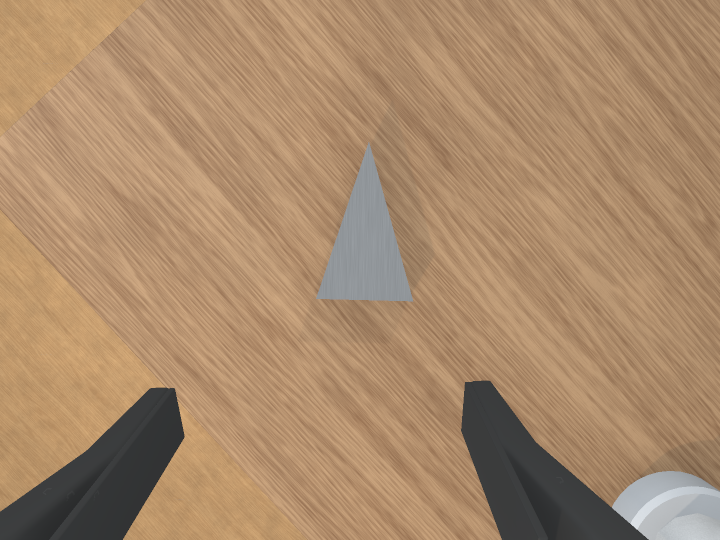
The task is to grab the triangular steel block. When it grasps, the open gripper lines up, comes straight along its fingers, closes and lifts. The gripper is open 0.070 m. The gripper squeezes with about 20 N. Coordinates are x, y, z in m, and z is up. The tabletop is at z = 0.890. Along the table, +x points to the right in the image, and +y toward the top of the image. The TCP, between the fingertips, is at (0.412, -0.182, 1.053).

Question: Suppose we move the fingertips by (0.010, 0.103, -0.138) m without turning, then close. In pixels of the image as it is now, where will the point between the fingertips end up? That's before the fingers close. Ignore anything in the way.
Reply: (359, 147)

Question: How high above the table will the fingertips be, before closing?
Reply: 0.025 m

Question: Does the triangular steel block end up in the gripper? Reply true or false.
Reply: false
